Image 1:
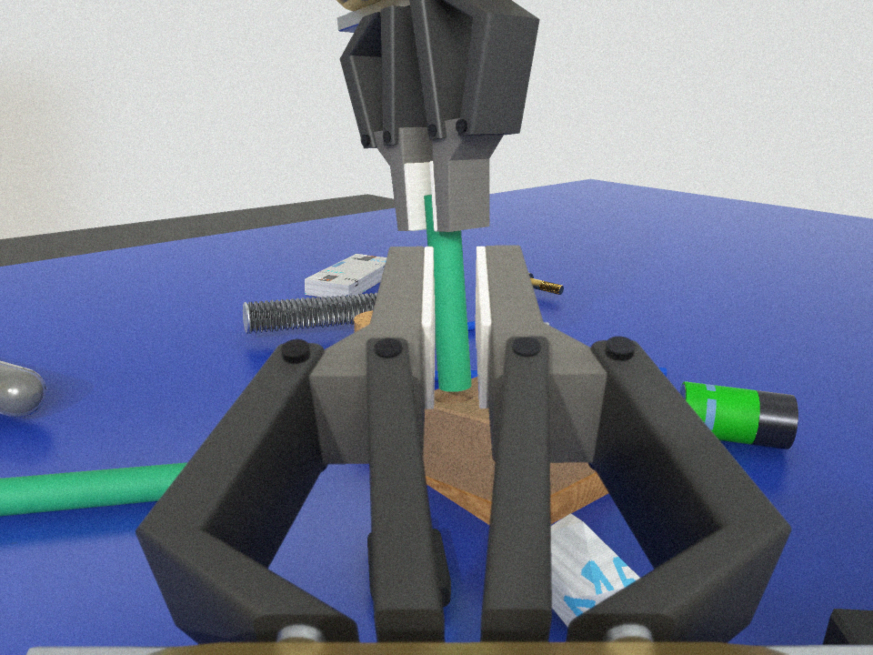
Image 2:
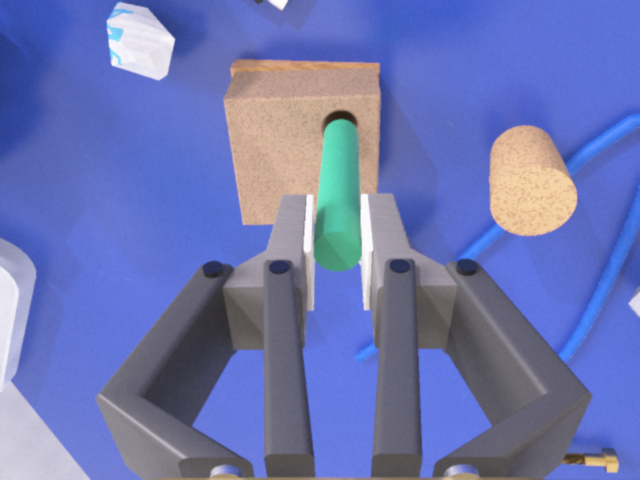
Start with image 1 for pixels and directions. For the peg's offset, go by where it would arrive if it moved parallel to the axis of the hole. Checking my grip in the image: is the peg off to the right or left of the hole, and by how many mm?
Right, 0.9 mm
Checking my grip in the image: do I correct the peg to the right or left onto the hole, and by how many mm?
Left, 0.9 mm
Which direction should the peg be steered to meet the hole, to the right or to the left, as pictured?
It should be steered to the left.
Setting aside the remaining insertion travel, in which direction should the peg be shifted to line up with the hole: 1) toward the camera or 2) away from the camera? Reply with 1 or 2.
1
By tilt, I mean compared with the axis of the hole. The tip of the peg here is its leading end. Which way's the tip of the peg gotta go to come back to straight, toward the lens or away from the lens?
Toward
